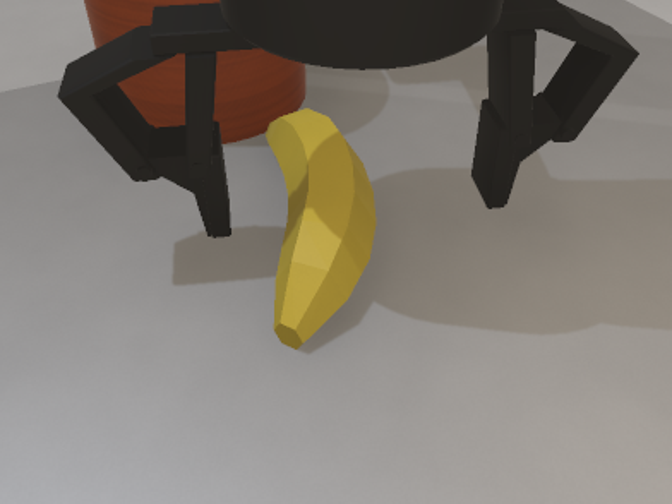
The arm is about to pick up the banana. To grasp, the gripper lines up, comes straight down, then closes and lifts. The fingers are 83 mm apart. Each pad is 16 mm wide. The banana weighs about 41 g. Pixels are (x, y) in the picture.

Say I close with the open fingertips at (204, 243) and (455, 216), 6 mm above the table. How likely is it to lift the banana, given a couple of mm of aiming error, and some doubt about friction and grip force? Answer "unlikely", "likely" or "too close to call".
likely
